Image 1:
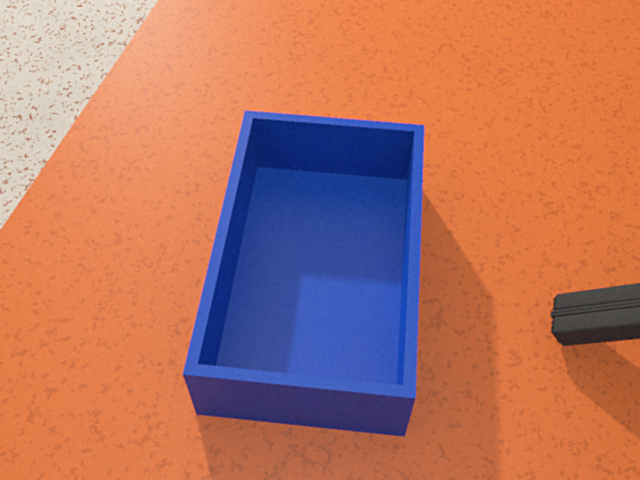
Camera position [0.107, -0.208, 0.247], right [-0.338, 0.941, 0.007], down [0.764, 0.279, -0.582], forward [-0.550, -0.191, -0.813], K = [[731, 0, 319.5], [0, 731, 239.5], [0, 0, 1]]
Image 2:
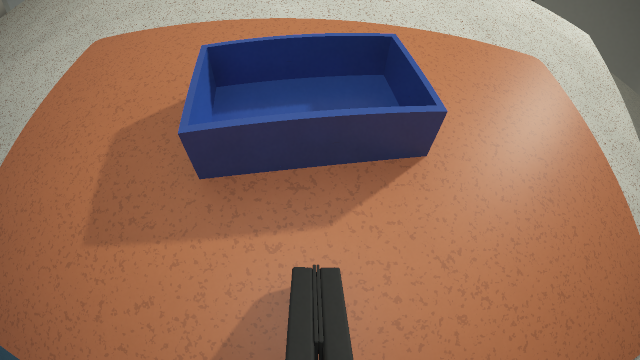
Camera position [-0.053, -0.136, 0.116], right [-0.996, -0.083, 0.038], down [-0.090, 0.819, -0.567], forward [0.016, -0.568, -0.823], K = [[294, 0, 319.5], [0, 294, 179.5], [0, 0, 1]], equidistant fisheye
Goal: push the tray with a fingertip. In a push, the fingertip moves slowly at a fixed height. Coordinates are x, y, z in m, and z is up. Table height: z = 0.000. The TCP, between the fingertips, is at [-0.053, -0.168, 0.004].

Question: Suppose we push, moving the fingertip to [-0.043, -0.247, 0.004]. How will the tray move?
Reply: It slides along with almost no turn.

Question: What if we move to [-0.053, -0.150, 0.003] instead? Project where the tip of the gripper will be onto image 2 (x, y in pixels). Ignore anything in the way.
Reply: [311, 320]

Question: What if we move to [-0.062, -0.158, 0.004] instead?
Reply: [335, 302]
